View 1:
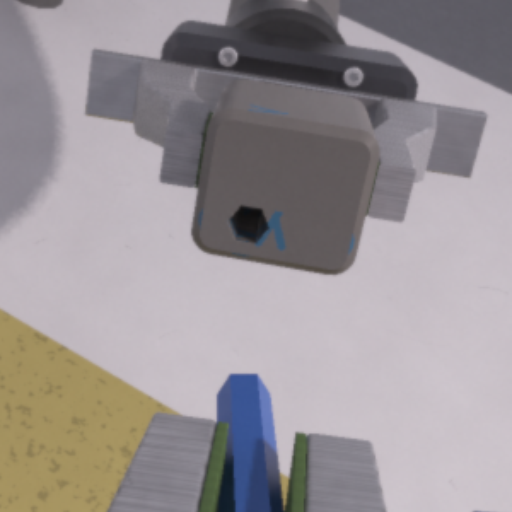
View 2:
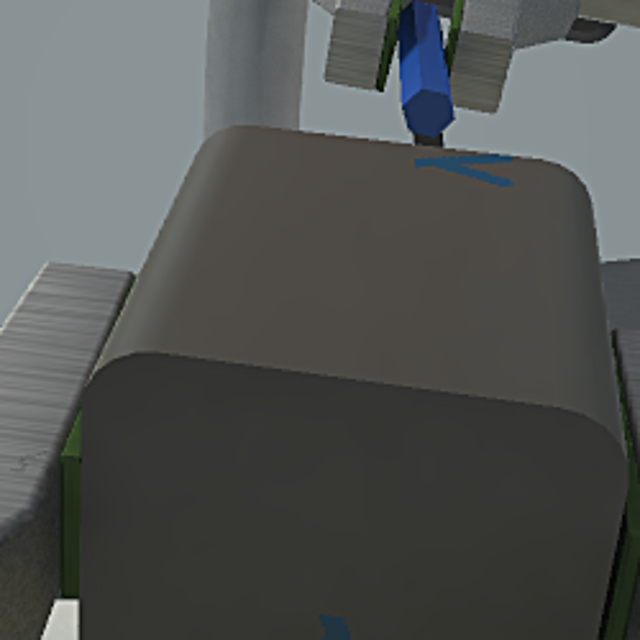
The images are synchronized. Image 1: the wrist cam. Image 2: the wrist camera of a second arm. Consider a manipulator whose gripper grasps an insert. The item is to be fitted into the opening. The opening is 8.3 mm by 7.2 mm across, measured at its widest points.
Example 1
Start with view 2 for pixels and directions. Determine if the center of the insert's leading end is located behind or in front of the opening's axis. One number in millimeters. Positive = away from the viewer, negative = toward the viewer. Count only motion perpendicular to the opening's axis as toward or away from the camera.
3.0
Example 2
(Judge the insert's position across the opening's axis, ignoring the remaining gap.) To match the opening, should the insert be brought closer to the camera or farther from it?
Closer
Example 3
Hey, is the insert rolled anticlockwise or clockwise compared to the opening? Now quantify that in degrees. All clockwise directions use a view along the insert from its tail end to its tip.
Anticlockwise, 9.6°
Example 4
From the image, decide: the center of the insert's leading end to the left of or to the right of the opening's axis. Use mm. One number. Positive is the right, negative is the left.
-3.1
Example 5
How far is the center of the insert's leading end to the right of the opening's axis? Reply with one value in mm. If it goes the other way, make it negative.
-3.1
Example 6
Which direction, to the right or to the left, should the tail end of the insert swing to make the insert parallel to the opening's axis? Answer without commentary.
Right
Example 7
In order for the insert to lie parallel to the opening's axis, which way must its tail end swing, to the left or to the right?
Right
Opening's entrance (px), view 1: (248, 224)
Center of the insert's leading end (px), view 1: (243, 394)
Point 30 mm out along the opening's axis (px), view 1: (240, 277)
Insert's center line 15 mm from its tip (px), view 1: (247, 452)
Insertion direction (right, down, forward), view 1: [0.12, -0.38, 0.92]
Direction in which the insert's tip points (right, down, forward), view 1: [0.04, -0.40, 0.92]
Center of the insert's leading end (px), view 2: (428, 113)
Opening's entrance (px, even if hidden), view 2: (434, 364)
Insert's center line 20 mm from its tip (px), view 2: (422, 60)
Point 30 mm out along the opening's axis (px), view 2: (445, 216)
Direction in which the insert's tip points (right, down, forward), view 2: [-0.07, 0.40, -0.91]
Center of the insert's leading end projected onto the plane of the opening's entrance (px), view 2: (396, 389)
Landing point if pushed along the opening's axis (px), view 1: (260, 242)
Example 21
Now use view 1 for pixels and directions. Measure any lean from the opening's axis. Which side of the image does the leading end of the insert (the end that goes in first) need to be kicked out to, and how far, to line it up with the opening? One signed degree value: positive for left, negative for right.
-4.7°
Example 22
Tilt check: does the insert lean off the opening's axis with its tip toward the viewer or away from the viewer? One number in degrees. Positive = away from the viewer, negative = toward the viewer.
-0.3
